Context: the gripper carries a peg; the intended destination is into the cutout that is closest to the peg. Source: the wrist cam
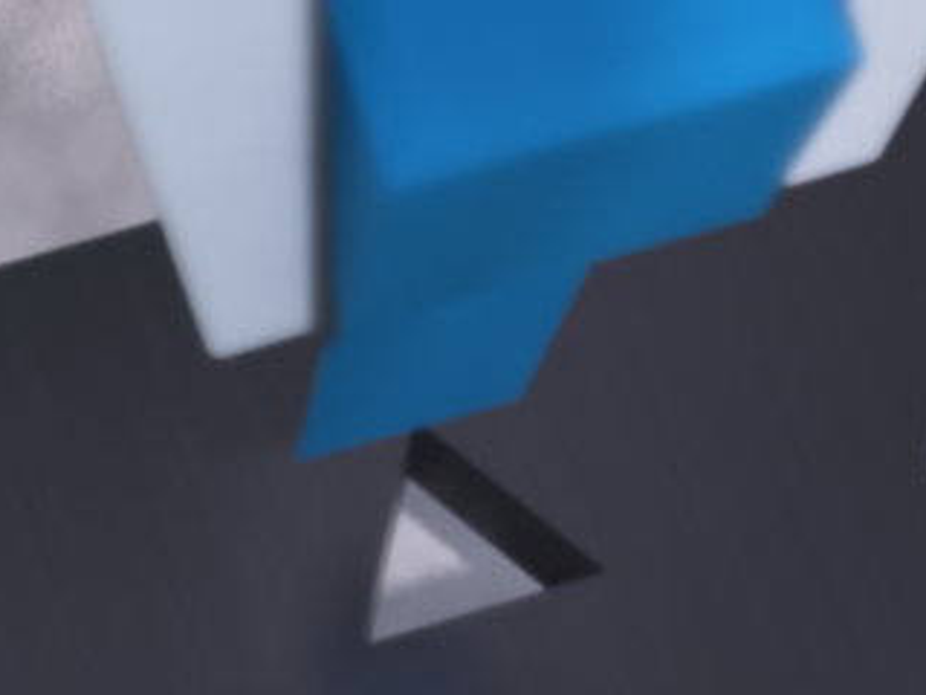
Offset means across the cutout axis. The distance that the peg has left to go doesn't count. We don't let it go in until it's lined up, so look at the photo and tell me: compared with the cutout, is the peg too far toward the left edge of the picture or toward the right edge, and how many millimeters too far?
Toward the left edge, 4.2 mm
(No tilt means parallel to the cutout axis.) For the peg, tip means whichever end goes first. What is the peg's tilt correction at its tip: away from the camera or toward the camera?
The tip needs 10° toward the camera.
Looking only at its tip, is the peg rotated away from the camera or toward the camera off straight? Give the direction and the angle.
Away from the camera, 10°
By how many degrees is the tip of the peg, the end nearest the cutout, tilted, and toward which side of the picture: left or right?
6° to the left
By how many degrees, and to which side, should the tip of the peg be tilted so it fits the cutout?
6° to the right
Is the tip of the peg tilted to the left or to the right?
The tip is tilted to the left.
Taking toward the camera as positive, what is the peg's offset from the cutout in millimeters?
-1.1 mm
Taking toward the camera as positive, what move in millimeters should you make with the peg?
1.1 mm
